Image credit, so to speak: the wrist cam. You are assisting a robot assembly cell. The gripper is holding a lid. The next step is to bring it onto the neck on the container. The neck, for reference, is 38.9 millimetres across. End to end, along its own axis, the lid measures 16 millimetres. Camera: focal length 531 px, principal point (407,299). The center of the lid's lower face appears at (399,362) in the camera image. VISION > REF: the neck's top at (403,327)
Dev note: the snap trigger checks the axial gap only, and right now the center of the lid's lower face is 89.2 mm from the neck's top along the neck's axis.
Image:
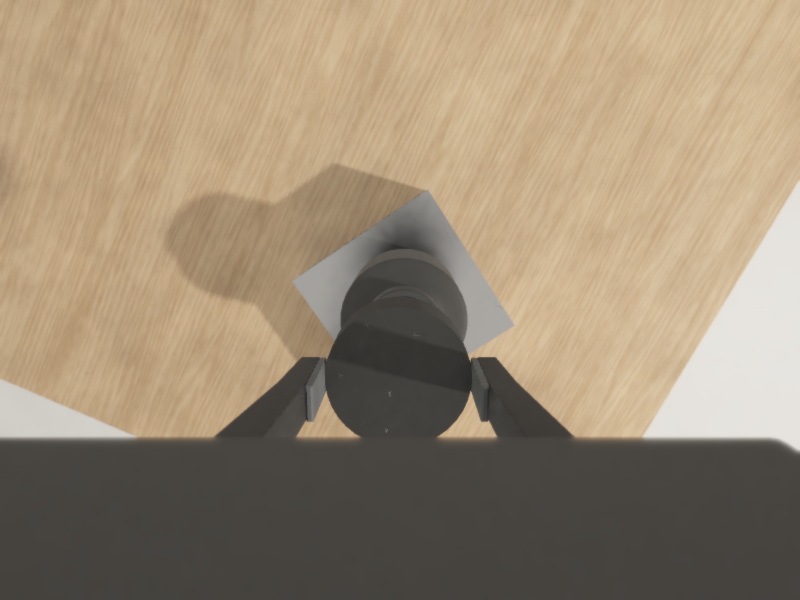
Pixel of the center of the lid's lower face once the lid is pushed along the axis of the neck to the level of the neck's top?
(401,305)
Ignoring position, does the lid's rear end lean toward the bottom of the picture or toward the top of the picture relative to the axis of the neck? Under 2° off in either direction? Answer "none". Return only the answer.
none
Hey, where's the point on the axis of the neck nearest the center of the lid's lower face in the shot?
(402,394)
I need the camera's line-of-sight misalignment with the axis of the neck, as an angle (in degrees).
14°
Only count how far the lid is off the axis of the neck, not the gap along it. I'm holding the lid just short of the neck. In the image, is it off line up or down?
up
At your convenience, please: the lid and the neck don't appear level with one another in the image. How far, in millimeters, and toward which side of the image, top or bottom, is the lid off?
Toward the top, 11.2 mm
